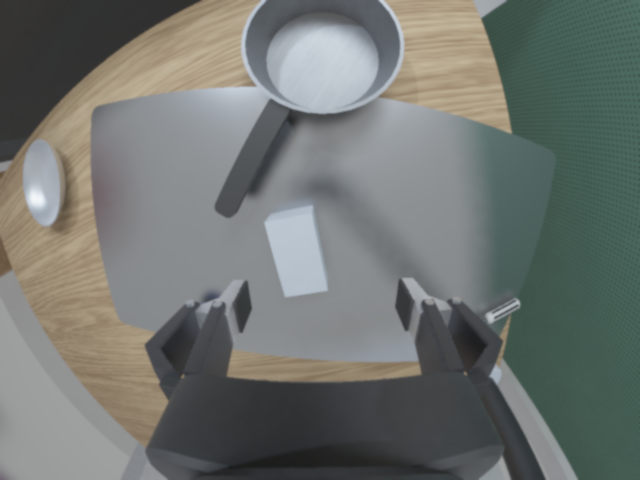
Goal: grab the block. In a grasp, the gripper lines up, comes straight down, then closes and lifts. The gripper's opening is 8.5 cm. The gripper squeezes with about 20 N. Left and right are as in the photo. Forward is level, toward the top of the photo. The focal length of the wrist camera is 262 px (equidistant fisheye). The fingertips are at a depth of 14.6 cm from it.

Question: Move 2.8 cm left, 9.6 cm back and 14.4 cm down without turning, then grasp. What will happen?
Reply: The fingers miss it, and close on air.

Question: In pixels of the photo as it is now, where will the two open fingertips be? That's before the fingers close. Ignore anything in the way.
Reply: (265, 299) and (334, 299)
